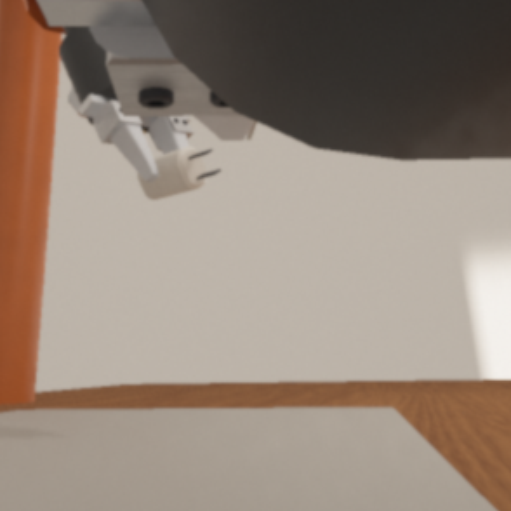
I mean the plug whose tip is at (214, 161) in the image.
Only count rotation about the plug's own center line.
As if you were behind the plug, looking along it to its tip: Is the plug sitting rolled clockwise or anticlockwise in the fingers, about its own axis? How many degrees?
clockwise, 26°
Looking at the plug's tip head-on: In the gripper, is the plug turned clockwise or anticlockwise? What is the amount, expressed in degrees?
anticlockwise, 26°
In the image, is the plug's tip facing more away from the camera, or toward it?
toward
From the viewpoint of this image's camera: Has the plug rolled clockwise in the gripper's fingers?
no
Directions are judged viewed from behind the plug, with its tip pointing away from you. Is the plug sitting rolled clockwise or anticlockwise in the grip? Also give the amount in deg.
clockwise, 26°
